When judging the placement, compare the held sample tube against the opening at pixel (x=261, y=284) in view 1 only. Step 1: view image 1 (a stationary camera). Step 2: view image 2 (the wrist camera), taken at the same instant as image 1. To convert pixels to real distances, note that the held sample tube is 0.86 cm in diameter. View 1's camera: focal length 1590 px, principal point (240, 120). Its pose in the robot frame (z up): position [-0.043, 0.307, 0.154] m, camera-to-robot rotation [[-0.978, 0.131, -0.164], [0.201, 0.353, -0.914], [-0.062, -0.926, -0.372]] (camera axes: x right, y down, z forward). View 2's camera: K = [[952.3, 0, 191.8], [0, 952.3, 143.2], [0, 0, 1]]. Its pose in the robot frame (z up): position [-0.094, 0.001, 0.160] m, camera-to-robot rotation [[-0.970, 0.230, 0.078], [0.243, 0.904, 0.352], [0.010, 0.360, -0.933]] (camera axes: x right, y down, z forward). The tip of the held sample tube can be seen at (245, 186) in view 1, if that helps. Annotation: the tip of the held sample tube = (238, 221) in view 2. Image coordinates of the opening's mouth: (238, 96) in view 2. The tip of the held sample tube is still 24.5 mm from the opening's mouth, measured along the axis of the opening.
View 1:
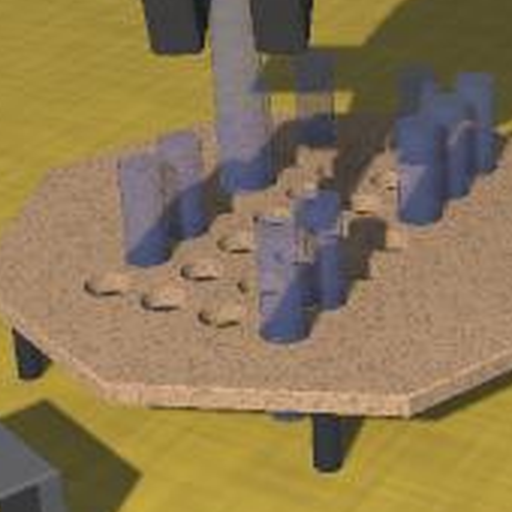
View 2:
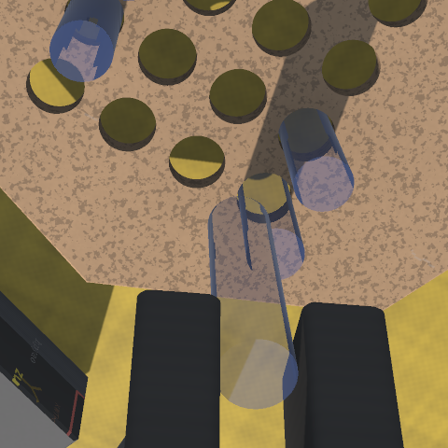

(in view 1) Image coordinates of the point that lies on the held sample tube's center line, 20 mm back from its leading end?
(237, 78)
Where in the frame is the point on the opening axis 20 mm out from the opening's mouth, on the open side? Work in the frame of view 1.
(255, 185)
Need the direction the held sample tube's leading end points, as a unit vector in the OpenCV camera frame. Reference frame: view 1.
[0.07, 0.92, 0.37]
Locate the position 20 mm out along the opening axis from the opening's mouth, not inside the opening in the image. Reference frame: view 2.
(246, 141)
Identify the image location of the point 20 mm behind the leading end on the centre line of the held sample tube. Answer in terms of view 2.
(247, 295)
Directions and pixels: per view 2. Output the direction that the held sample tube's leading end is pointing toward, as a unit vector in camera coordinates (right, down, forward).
[-0.01, -0.36, 0.93]
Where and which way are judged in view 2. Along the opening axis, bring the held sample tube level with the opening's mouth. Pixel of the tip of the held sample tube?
(230, 155)
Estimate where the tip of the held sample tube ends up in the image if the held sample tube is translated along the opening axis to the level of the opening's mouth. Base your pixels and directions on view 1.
(253, 310)
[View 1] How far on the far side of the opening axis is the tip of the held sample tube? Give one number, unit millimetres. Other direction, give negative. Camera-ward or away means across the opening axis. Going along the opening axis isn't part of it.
-10.0
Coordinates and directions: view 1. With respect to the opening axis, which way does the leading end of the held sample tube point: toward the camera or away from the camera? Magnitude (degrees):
0 deg
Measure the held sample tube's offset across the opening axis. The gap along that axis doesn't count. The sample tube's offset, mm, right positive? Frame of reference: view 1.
-1.8 mm
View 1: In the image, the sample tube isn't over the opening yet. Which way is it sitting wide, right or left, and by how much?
Left, 1.8 mm
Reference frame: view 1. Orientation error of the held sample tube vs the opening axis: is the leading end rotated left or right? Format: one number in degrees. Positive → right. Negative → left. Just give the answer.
0
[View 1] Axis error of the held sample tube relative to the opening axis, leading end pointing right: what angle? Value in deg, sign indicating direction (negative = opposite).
0
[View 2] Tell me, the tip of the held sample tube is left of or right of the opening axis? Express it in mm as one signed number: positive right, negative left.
-2.7
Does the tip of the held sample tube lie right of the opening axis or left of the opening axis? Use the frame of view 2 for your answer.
left
